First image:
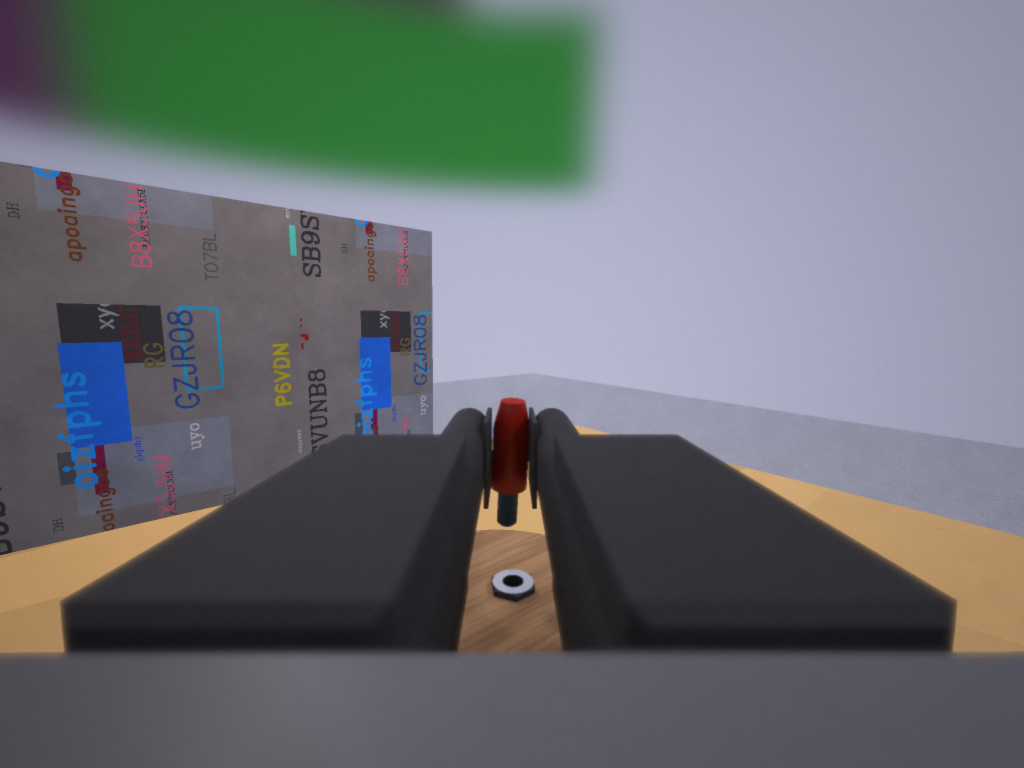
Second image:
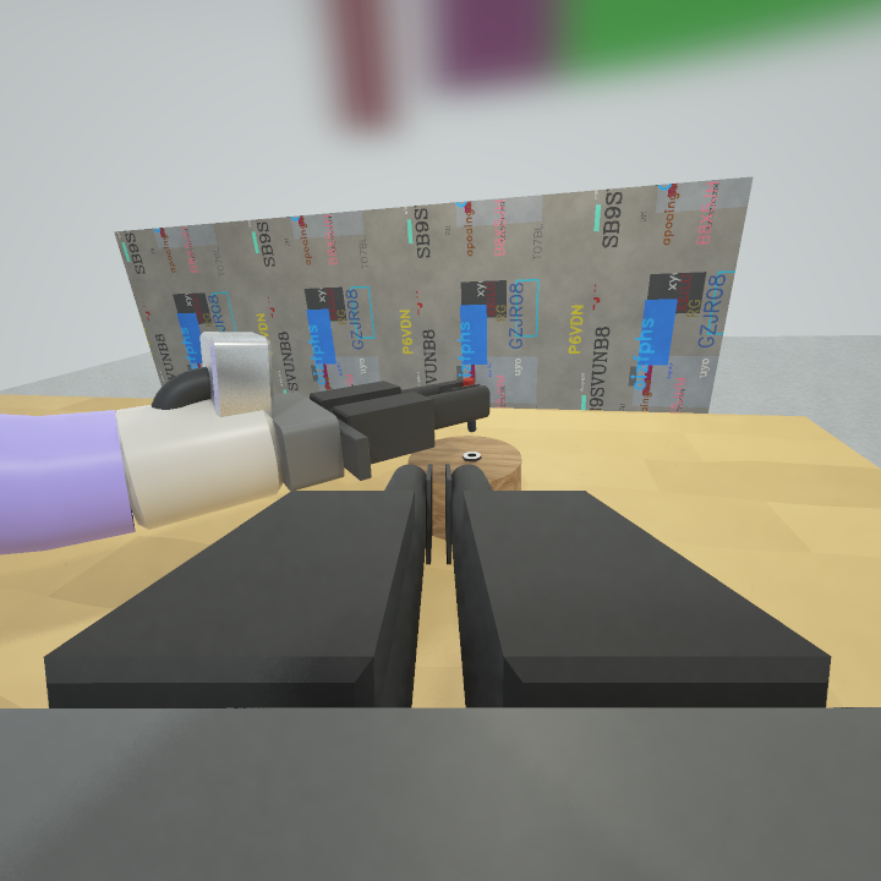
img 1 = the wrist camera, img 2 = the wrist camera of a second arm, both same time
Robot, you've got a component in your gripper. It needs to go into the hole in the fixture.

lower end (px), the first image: (506, 523)
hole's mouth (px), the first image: (513, 581)
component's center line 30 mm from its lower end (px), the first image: (512, 418)
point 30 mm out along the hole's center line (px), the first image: (515, 475)
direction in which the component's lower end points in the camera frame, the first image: [-0.05, 0.97, 0.22]
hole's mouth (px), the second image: (471, 455)
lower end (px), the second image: (472, 431)
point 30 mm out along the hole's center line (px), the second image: (470, 411)
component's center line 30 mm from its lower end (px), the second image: (468, 386)
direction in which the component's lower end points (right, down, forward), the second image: [0.10, 0.89, 0.45]
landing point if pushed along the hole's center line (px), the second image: (472, 453)
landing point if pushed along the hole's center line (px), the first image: (505, 575)

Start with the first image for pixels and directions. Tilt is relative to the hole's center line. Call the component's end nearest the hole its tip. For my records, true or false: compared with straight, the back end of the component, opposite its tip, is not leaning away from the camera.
True

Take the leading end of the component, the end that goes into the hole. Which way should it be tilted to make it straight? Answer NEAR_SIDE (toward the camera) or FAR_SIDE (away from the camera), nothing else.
NEAR_SIDE

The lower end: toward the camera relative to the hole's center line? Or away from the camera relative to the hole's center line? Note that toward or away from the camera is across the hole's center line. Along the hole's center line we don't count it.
away

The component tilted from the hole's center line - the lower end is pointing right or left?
left

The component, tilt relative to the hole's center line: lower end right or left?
left
